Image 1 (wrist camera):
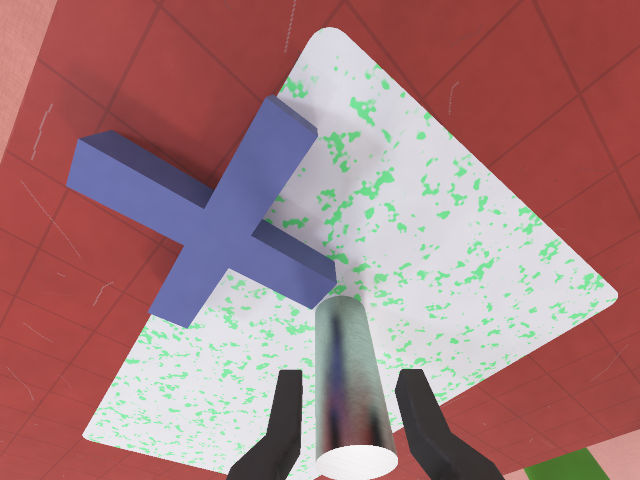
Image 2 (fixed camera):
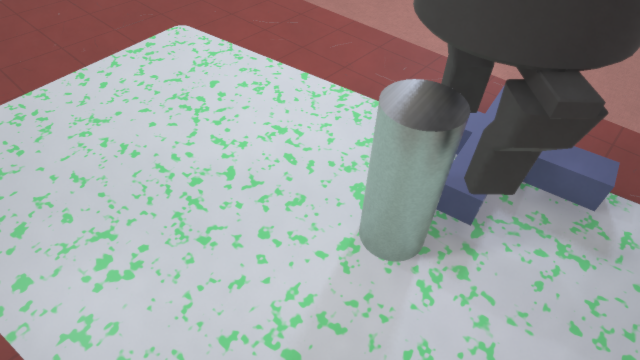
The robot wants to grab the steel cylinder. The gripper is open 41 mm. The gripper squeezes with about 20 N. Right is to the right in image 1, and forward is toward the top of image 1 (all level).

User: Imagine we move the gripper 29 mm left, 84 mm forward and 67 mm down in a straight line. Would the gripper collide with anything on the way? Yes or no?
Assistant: Yes
